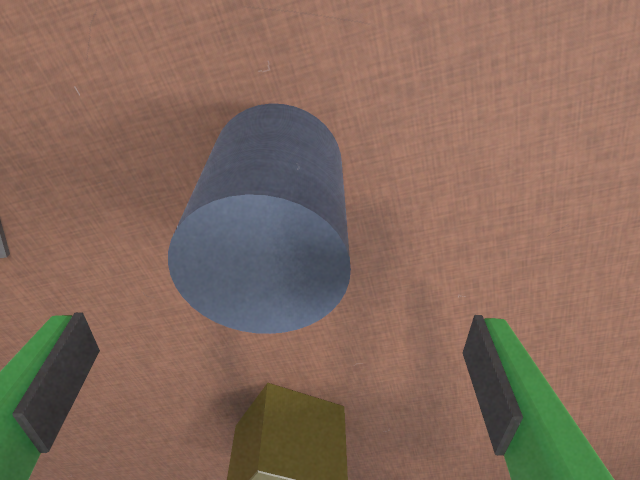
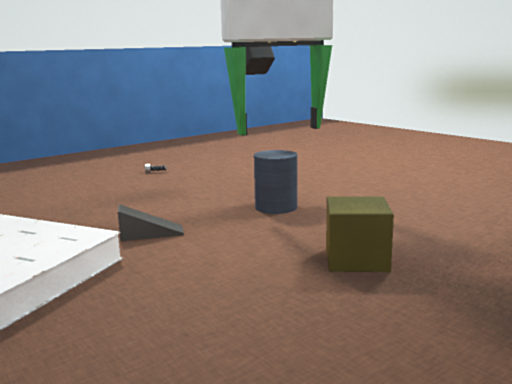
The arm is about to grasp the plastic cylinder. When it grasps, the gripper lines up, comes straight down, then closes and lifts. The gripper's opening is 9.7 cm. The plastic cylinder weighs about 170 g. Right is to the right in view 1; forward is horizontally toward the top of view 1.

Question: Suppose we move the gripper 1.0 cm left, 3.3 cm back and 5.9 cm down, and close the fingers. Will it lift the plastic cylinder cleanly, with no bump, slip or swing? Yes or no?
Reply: No

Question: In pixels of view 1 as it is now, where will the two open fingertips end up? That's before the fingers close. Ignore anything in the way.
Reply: [152, 275] and [387, 277]

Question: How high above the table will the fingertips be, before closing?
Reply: 4.2 cm
